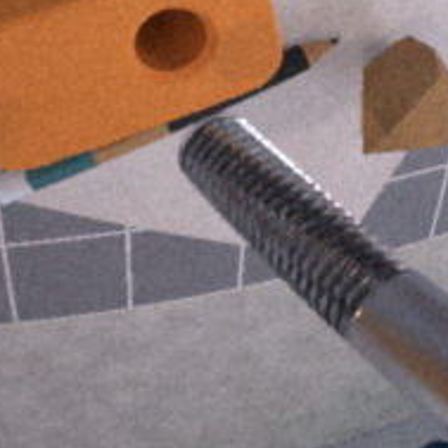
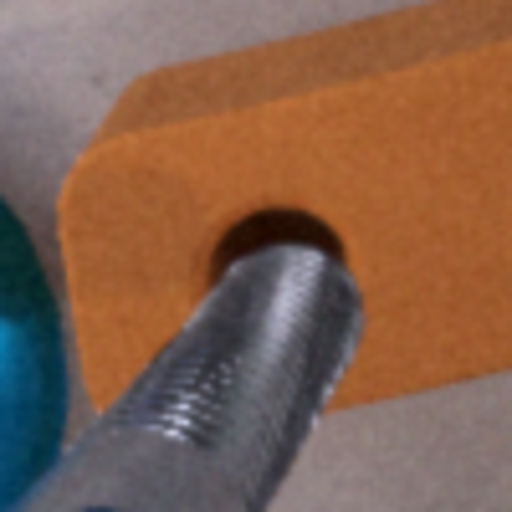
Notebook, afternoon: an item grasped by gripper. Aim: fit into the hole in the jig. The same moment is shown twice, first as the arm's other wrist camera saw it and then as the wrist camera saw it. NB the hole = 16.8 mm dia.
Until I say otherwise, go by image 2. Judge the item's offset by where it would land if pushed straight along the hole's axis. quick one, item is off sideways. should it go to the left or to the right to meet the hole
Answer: to the left
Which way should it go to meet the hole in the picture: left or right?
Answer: Left
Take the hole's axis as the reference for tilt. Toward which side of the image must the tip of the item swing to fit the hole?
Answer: Left
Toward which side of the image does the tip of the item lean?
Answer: Right
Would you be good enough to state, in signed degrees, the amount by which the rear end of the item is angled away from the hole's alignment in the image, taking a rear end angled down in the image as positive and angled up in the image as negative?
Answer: +2.5°
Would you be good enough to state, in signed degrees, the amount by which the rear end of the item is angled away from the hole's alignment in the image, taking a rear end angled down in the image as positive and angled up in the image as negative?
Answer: +2.5°
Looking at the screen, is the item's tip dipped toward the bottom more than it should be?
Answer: No
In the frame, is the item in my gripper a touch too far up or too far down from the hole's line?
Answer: up
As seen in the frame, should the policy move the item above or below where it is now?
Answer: Below
